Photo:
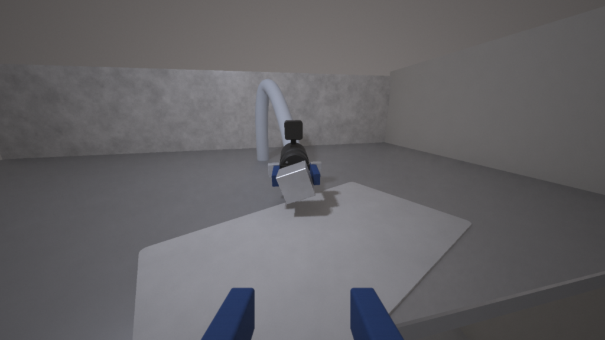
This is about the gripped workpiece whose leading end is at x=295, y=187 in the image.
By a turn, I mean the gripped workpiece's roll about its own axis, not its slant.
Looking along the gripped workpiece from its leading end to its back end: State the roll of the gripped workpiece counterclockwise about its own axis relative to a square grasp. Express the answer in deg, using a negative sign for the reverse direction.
18.9
